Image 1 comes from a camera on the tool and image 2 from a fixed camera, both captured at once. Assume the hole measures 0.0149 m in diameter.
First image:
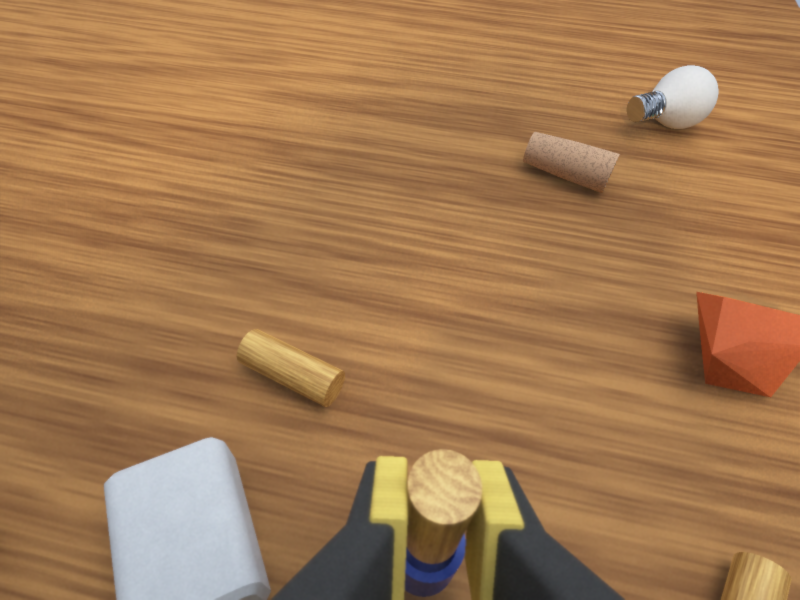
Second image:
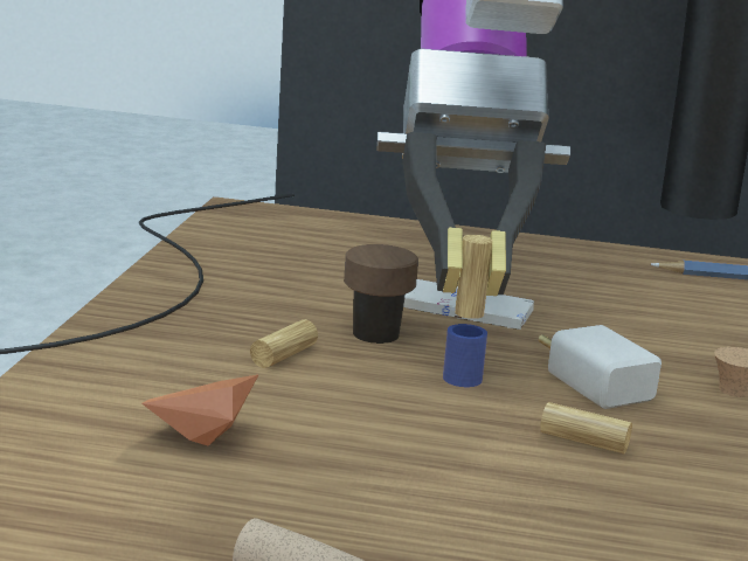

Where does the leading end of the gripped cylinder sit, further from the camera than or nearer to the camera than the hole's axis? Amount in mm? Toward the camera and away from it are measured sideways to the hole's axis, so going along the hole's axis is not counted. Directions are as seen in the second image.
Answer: 0.0 mm

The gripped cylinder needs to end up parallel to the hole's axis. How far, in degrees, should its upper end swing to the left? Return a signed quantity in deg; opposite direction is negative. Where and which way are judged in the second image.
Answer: 0
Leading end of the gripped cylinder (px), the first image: (431, 532)
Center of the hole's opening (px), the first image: (428, 541)
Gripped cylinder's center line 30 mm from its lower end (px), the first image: (441, 496)
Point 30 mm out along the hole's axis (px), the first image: (438, 509)
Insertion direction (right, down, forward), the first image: [-0.02, 0.59, 0.81]
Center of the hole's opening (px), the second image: (467, 331)
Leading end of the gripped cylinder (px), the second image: (469, 313)
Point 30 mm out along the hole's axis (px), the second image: (473, 272)
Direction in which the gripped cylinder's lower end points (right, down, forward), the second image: [-0.08, 0.94, 0.33]
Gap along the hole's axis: 9.2 mm
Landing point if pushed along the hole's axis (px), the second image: (467, 331)
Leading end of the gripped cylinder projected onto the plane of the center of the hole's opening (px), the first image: (428, 541)

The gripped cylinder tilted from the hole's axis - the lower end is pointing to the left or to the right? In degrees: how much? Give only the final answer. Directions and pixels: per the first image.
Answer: 0°
